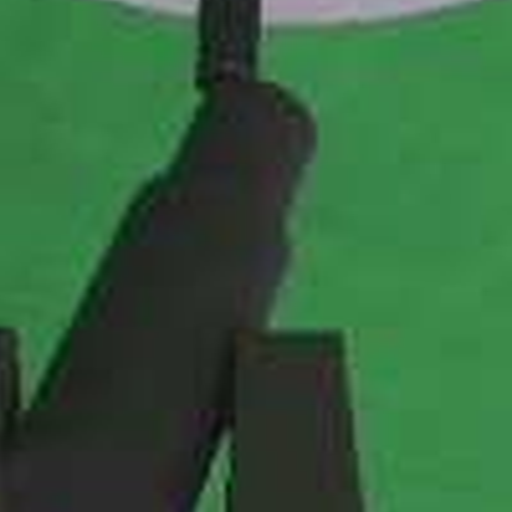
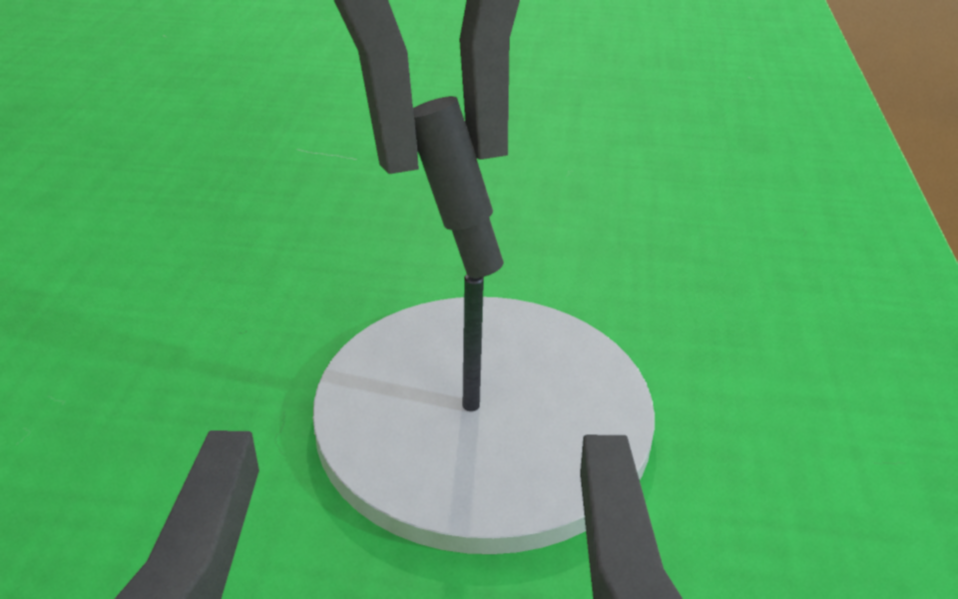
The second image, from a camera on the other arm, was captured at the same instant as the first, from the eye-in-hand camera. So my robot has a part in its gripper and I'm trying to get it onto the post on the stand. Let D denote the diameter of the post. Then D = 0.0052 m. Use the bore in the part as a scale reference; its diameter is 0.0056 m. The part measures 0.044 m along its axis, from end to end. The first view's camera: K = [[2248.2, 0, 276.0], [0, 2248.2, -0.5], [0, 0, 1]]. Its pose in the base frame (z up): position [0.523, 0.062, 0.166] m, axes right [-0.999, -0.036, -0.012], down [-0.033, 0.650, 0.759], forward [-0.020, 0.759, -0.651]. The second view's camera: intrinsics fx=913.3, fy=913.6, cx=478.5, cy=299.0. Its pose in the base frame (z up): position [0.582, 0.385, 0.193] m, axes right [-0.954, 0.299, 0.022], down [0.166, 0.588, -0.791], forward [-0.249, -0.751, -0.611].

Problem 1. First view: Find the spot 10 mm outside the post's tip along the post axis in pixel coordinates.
(223, 187)
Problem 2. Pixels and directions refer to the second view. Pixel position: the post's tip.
(474, 276)
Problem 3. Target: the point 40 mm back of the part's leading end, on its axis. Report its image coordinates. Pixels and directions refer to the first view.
(102, 476)
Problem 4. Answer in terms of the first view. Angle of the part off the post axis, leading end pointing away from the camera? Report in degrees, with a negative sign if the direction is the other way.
16
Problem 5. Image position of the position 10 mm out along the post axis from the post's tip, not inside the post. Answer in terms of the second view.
(474, 244)
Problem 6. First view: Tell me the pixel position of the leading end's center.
(257, 127)
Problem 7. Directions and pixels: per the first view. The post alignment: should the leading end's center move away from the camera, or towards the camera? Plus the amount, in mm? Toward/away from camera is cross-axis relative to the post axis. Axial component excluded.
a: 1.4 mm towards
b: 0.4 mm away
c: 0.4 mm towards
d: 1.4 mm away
a
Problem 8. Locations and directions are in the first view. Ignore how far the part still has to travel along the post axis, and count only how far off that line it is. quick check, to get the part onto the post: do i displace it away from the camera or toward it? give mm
toward the camera, 1.4 mm
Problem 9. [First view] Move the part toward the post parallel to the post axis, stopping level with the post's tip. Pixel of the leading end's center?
(257, 98)
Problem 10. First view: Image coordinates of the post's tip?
(226, 86)
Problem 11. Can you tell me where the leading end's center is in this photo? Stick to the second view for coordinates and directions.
(485, 268)
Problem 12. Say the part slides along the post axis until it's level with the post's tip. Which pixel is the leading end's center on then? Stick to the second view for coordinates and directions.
(485, 278)
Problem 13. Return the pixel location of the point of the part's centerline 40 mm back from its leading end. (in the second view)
(436, 121)
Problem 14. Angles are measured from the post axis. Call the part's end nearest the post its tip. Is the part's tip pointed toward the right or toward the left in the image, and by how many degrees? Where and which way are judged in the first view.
Toward the right, 14°
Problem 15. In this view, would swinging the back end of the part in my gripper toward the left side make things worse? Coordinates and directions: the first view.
Yes
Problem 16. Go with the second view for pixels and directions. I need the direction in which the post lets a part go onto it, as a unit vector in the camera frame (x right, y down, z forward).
[-0.02, 0.79, 0.61]
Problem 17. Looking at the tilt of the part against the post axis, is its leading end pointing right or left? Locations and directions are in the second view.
right
